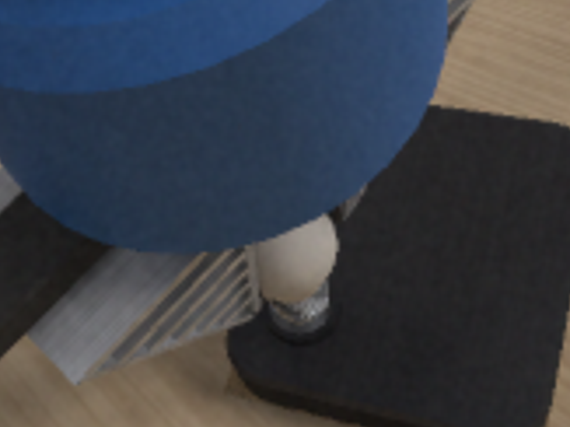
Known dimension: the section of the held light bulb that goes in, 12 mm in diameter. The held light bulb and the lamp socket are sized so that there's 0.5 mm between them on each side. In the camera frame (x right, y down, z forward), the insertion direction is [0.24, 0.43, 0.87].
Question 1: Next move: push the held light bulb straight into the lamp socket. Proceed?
Yes. It's lined up and straight, so guide it straight in.
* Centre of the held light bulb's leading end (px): (299, 296)
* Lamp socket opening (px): (300, 303)
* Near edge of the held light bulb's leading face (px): (309, 322)
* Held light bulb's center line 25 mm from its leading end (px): (281, 245)
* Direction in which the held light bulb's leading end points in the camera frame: [0.25, 0.43, 0.87]
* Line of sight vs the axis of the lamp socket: 22°
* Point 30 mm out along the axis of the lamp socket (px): (278, 242)
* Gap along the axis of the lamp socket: 4.0 mm
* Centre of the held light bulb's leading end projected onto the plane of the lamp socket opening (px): (302, 303)
